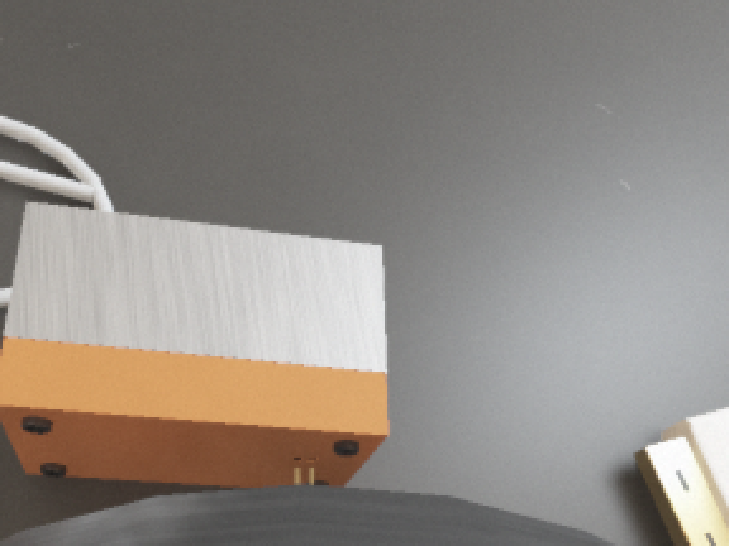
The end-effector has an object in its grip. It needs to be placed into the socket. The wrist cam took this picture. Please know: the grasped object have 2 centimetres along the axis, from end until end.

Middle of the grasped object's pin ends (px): (304, 468)
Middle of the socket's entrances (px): (305, 459)
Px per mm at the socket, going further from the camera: 1.9
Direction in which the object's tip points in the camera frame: [0.01, -0.95, 0.33]
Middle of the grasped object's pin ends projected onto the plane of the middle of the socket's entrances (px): (304, 459)
